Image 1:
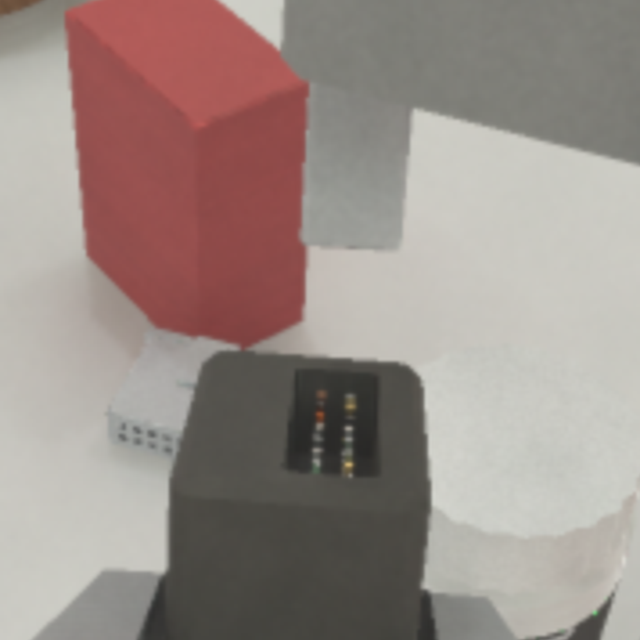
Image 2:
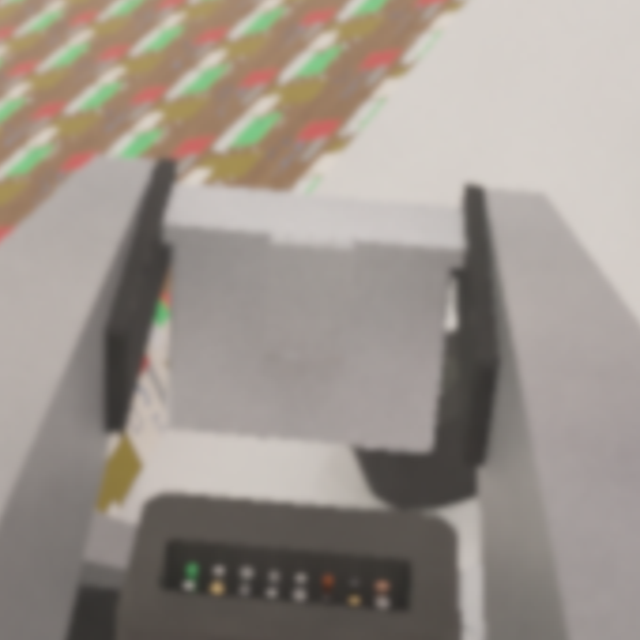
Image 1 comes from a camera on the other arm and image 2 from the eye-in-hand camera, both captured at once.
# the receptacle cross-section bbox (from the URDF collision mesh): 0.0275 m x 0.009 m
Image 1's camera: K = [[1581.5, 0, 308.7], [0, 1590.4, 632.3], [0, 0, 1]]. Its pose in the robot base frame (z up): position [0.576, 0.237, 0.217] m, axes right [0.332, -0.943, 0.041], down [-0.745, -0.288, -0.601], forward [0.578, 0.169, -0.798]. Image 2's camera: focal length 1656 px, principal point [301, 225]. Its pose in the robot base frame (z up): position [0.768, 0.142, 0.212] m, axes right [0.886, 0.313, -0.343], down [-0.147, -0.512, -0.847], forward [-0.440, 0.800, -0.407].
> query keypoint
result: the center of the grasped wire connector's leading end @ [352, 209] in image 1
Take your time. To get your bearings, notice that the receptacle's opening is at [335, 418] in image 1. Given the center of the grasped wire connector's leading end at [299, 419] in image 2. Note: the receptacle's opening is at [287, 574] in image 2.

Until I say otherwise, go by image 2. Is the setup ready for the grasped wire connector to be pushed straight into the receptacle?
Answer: Yes. It's lined up and straight, so push it straight in.

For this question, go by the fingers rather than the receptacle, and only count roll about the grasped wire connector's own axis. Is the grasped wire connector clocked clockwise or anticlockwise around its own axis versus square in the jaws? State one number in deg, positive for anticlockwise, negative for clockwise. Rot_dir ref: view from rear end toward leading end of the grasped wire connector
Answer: 0

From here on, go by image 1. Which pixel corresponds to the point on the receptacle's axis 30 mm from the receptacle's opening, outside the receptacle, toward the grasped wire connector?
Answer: [359, 98]

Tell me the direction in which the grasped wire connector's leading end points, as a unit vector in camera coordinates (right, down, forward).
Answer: [-0.06, 0.87, 0.49]

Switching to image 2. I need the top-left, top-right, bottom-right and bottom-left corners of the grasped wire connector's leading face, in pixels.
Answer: [174, 386], [429, 408], [431, 454], [164, 431]

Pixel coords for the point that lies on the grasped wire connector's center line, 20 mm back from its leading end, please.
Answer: [313, 248]

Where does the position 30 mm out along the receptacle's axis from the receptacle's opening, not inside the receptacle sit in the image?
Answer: [305, 338]

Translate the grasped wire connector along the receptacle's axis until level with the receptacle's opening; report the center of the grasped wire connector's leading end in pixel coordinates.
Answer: [287, 575]

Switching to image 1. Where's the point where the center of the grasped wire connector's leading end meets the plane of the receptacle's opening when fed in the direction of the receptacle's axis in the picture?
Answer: [336, 418]

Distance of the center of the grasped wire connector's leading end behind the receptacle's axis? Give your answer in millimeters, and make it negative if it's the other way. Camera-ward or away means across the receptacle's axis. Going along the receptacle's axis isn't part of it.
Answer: 0.0

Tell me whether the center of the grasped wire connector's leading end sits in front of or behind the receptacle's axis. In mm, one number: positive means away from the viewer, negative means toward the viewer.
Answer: 0.0
